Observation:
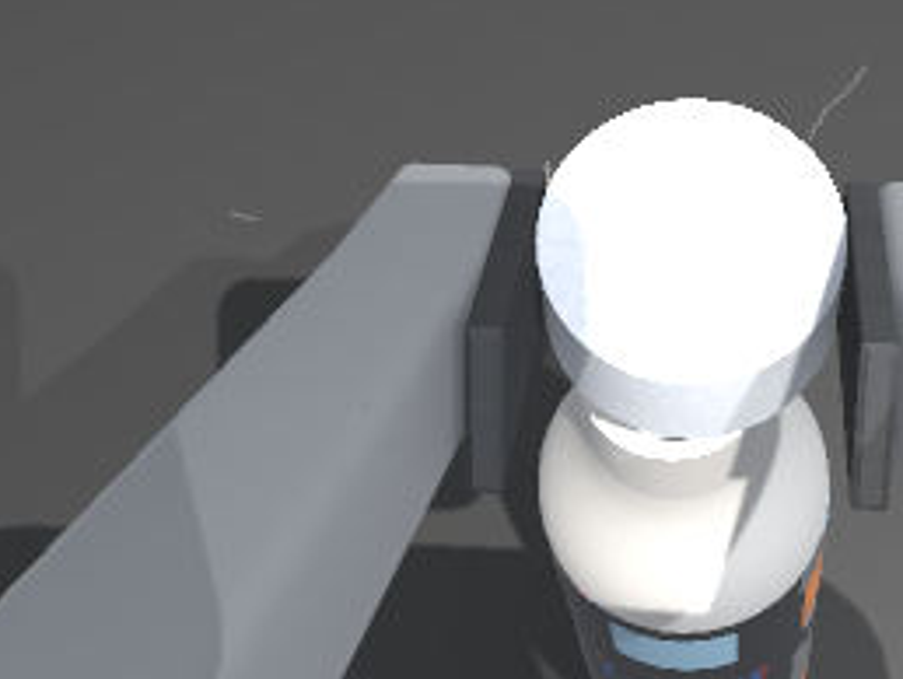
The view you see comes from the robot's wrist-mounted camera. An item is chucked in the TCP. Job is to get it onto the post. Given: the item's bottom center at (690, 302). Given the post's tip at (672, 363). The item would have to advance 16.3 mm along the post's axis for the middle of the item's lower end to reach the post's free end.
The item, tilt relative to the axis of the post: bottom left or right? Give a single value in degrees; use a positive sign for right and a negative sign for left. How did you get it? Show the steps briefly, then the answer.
Bottom at (690, 302)
10 mm back along its center line: (691, 247)
If it were straight, that would be at (687, 251)
The difference has a component of 3.7 px right
At about 14.62 px/mm, that's 3.7 / 14.62 = 0.3 mm
Its tail end leans asin(0.3 / 10) = 2° that way, so its bottom points left
Answer: -2

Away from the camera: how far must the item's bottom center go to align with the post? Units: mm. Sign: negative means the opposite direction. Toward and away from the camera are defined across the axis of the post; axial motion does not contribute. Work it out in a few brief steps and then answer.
Bottom at (690, 302), post at (672, 363)
Gap along the axis ≈ 16.3 mm
Pushed straight on, it lands at (695, 373)
Its miss has a component of 11.5 px closer to the camera
Scale that way ≈ 11.95 px/mm
Offset = 11.5 / 11.95 = 1.0 mm
Answer: 1.0

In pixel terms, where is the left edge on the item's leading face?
(546, 312)

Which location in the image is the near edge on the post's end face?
(679, 458)

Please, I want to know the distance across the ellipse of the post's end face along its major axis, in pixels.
197 px

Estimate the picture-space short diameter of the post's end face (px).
185 px

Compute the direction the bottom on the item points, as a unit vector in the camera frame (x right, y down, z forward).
[0.04, 0.34, 0.94]
